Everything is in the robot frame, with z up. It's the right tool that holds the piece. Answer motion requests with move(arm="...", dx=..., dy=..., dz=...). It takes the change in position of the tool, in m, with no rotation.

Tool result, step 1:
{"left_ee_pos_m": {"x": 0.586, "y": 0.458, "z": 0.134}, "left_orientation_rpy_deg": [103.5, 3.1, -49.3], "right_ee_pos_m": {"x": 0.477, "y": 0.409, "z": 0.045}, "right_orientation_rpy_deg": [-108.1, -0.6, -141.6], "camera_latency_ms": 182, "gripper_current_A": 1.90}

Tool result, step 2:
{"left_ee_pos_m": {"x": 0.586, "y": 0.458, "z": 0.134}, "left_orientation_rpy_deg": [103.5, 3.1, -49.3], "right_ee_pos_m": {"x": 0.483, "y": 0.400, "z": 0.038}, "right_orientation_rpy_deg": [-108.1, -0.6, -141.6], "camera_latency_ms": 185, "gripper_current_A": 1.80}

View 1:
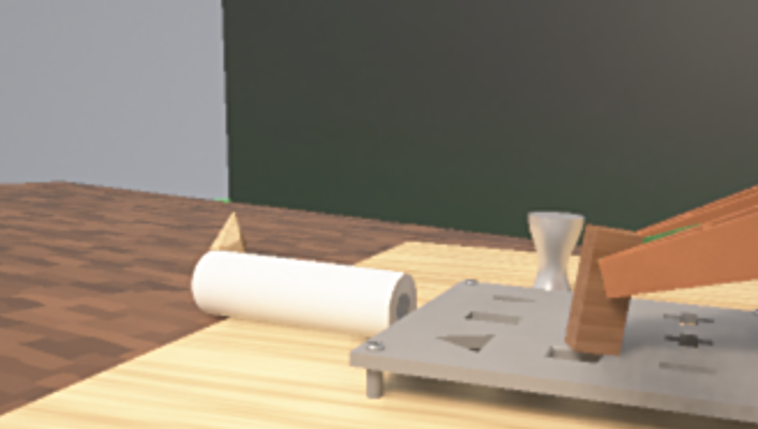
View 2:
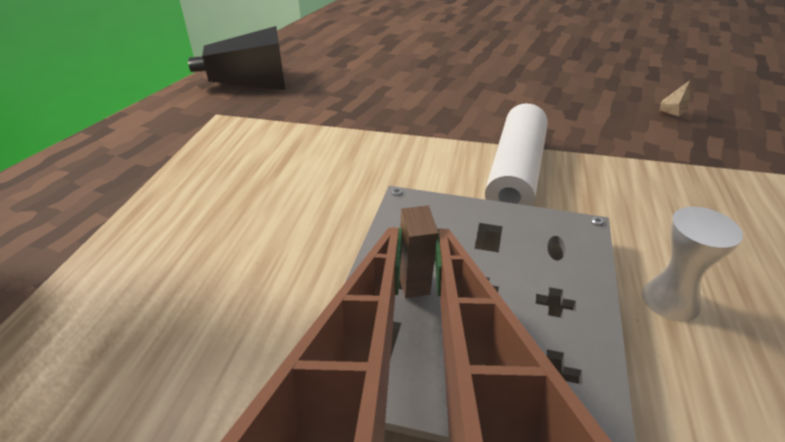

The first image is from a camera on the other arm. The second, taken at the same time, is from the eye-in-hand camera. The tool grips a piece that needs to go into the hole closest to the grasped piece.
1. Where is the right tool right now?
{"x": 0.483, "y": 0.400, "z": 0.038}
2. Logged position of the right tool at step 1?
{"x": 0.477, "y": 0.409, "z": 0.045}
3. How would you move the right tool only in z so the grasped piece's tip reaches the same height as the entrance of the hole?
move(arm="right", dx=0.000, dy=0.000, dz=-0.001)
